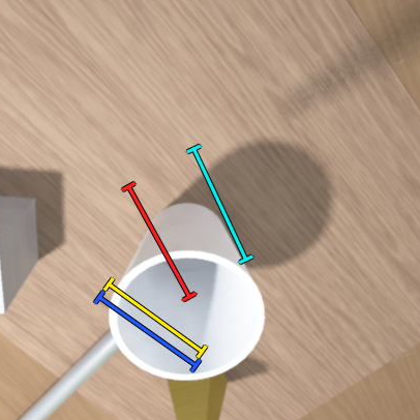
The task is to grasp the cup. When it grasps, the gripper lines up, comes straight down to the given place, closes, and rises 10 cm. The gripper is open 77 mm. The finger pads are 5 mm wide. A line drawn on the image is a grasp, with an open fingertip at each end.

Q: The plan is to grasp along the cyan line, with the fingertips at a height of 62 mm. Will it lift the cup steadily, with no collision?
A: No.
